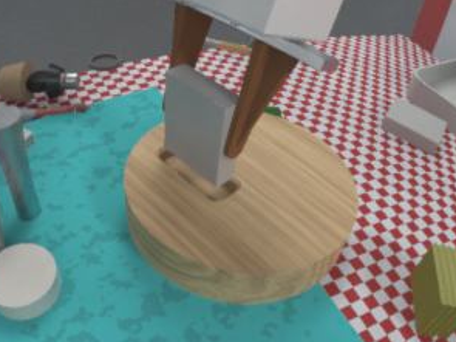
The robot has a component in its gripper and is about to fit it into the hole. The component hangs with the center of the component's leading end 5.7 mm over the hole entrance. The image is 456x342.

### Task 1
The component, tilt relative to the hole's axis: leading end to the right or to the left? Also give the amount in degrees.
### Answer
0 degrees
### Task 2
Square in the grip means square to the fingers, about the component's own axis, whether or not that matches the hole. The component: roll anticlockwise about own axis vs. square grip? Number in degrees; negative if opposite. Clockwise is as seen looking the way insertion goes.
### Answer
0
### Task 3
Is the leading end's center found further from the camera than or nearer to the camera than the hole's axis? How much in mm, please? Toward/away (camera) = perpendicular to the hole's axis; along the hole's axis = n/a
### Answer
0.0 mm
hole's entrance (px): (197, 168)
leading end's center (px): (197, 161)
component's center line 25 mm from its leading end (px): (200, 127)
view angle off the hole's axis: 48 degrees
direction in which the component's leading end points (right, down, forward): [-0.07, 0.59, 0.80]
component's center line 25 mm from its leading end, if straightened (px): (200, 127)
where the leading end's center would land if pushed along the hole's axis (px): (197, 168)
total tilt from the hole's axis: 0 degrees
